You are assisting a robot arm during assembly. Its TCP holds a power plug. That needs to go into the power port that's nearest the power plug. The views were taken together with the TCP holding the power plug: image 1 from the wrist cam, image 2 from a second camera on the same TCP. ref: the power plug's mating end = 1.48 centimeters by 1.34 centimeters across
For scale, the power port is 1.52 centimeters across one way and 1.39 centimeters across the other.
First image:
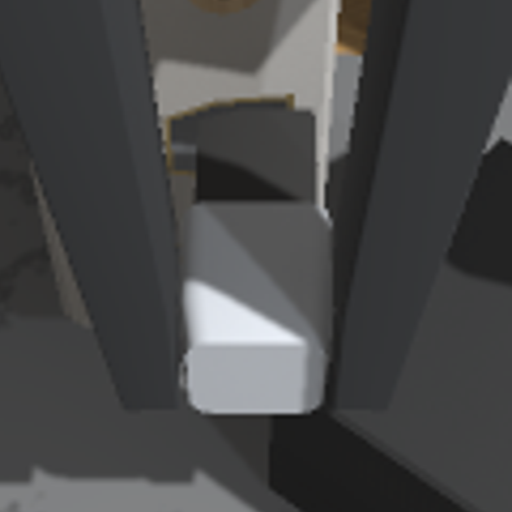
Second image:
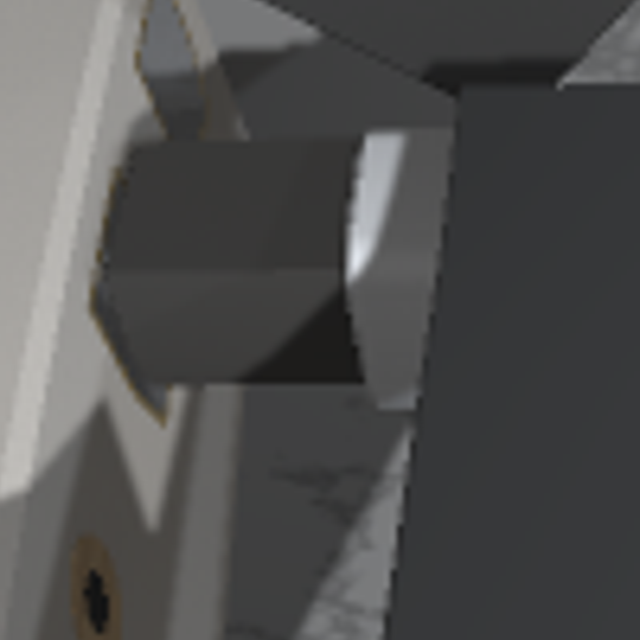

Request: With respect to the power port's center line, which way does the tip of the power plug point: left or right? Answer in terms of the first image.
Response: right
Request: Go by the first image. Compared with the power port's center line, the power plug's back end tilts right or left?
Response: left
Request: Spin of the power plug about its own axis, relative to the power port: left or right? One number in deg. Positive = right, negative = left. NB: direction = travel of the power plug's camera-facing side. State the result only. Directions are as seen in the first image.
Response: 0.0
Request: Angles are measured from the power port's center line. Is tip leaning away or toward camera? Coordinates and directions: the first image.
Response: away
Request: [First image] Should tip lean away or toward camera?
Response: toward
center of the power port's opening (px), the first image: [229, 140]
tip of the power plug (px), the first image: [256, 144]
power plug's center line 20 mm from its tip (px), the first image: [256, 257]
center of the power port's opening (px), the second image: [137, 307]
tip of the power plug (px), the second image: [139, 275]
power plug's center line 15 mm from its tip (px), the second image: [332, 272]
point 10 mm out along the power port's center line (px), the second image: [260, 288]
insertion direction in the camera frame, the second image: [-0.98, 0.16, 0.08]
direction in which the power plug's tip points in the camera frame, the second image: [-1.00, 0.02, 0.04]
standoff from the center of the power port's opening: 1 mm
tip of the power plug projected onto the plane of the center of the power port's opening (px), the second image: [123, 277]
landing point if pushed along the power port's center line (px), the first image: [254, 137]
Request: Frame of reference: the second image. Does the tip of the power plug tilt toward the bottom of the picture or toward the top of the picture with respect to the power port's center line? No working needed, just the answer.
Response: up
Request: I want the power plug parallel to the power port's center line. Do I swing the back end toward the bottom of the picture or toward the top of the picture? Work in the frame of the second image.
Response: up
